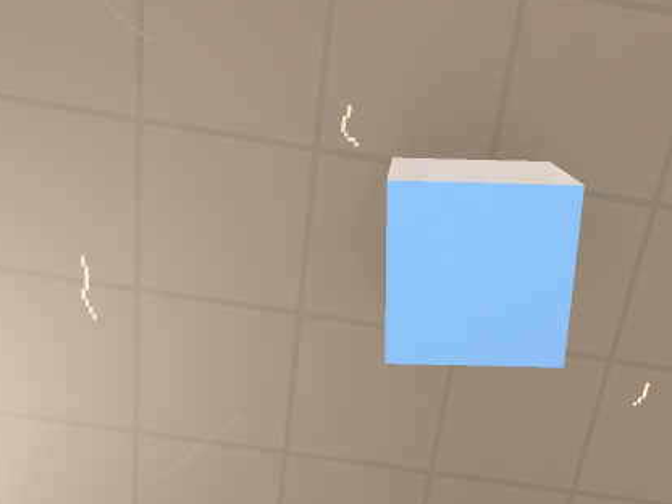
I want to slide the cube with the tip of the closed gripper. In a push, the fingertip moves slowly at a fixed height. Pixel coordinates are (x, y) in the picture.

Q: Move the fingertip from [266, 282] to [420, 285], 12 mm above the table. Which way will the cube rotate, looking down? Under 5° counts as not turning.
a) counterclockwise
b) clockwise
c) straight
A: a
